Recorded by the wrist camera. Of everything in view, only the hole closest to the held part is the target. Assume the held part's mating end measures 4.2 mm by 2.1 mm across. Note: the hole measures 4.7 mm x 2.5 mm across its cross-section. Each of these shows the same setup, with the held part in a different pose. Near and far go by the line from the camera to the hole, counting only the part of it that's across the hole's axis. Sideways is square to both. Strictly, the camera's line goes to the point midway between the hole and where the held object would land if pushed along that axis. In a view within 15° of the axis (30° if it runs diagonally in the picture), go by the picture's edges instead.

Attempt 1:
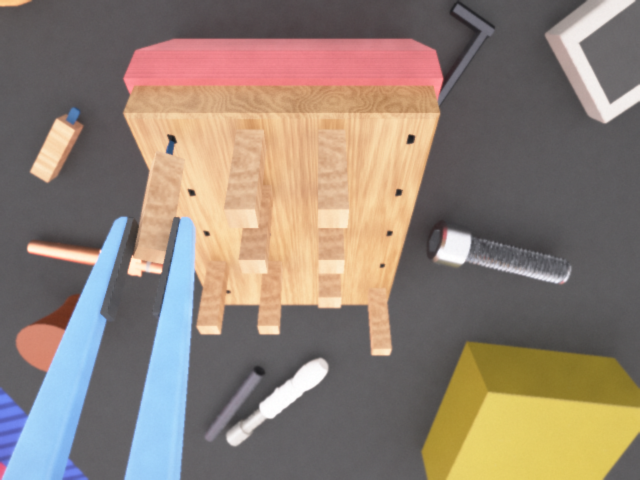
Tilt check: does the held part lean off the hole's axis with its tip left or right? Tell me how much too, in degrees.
4 degrees left
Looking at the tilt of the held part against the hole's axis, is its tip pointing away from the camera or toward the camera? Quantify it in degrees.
6 degrees toward
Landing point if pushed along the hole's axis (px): (172, 139)

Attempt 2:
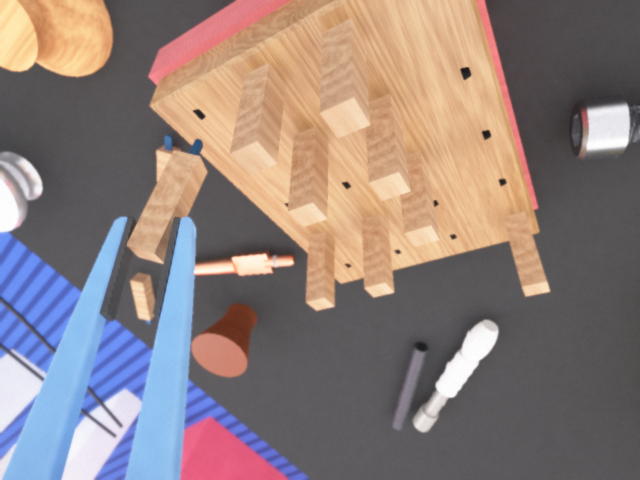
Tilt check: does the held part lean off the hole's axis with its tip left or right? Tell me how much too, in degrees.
9 degrees right
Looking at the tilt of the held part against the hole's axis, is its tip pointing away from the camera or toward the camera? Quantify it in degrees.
16 degrees toward
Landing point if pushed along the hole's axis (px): (204, 124)

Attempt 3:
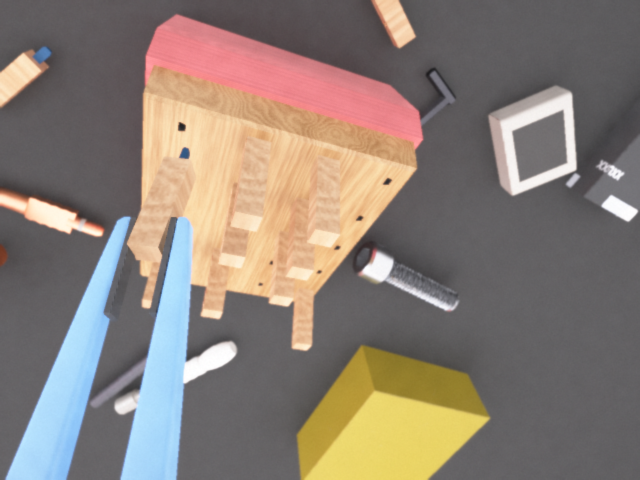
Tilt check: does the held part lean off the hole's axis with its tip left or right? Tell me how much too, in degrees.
5 degrees right
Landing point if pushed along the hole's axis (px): (192, 129)

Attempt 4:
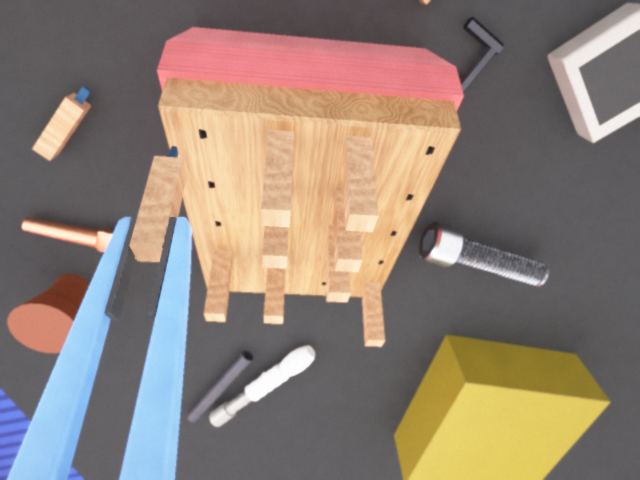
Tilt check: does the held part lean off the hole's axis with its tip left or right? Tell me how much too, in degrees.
0 degrees
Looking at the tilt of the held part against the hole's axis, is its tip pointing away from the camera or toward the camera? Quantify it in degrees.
0 degrees
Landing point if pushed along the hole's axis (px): (178, 136)

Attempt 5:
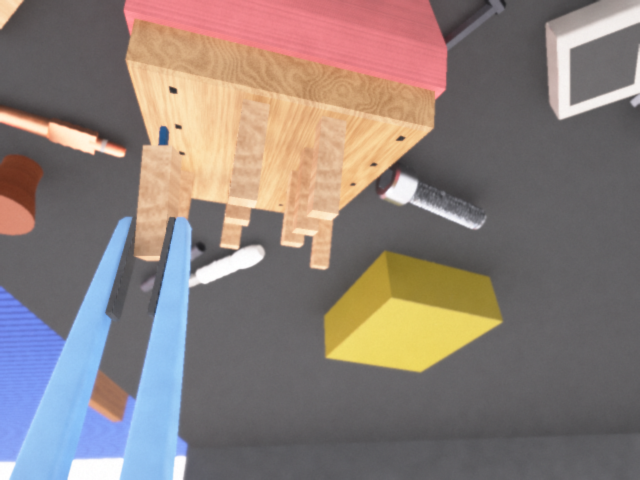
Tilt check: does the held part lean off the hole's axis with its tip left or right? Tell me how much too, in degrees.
5 degrees left
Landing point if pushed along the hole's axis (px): (172, 87)

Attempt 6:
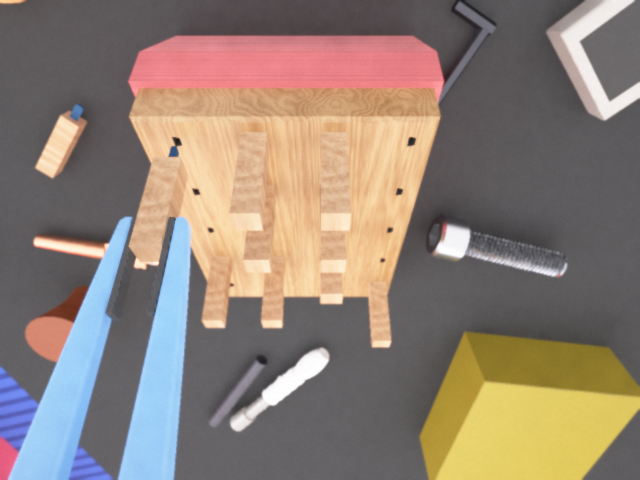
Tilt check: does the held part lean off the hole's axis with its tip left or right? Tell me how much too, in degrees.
0 degrees
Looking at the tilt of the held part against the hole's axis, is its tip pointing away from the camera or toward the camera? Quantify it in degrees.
0 degrees
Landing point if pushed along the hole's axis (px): (177, 141)

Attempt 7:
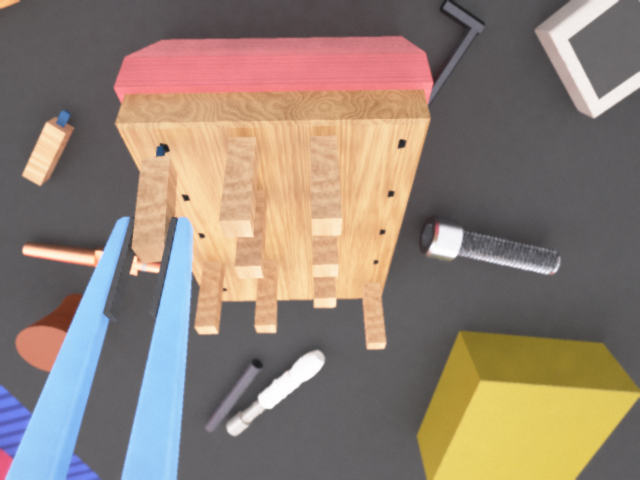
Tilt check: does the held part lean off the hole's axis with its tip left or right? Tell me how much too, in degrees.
6 degrees left
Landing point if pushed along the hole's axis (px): (161, 148)

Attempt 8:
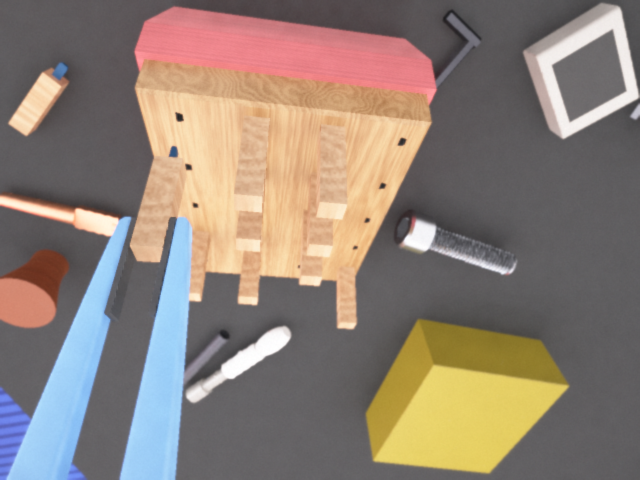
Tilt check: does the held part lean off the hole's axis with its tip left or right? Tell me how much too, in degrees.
0 degrees
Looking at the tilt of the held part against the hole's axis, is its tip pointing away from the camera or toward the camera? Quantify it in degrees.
2 degrees away
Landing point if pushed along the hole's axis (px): (181, 121)
